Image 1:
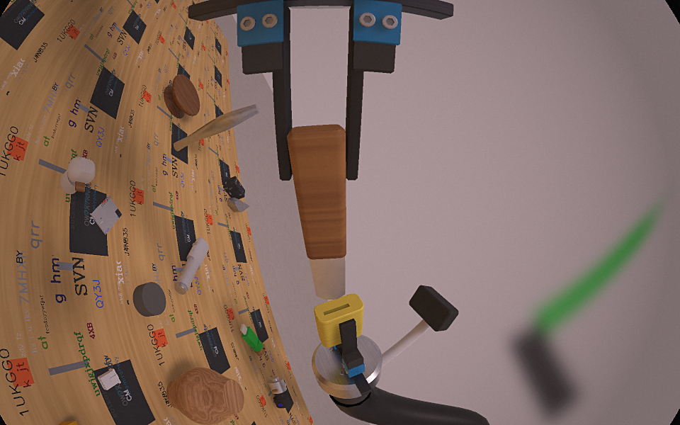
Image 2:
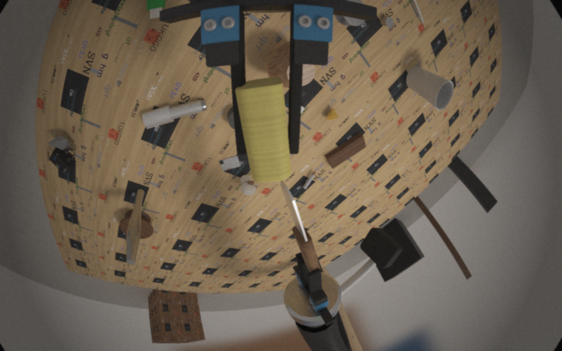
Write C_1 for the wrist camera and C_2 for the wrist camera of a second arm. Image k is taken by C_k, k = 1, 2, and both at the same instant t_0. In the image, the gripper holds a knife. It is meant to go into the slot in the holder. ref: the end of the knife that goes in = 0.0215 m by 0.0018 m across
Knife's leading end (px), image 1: [331, 299]
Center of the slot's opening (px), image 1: [336, 309]
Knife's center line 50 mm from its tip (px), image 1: [327, 260]
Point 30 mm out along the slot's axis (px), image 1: [334, 286]
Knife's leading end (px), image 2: [284, 183]
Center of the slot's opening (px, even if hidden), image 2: [274, 159]
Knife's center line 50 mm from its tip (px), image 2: [299, 228]
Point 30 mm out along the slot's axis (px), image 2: [279, 198]
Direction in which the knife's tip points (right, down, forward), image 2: [-0.28, -0.76, -0.58]
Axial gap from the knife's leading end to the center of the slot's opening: 21.3 mm
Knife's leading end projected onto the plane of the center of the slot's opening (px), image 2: [280, 155]
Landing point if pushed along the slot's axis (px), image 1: [332, 314]

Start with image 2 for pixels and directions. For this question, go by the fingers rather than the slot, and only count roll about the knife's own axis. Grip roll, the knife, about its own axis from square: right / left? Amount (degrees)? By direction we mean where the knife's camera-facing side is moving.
Left, 1°

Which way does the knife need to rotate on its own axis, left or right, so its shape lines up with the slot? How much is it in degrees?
Left, 20°

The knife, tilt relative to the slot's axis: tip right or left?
Left

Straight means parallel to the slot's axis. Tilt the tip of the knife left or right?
Right

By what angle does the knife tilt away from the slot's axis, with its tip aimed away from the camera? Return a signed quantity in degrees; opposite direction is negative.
-3

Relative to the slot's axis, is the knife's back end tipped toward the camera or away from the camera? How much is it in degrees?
Away, 3°

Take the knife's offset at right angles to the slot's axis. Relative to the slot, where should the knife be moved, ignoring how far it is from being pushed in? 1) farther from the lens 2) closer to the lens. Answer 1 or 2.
2

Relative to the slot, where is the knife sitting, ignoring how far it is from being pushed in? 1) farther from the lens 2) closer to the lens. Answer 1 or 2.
1

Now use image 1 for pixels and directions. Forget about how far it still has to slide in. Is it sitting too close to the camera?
Yes

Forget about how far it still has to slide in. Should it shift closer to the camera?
No

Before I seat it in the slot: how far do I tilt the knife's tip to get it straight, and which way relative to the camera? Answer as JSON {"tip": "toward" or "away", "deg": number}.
{"tip": "toward", "deg": 11}

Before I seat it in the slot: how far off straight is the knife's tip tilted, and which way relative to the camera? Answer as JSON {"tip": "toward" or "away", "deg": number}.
{"tip": "away", "deg": 11}
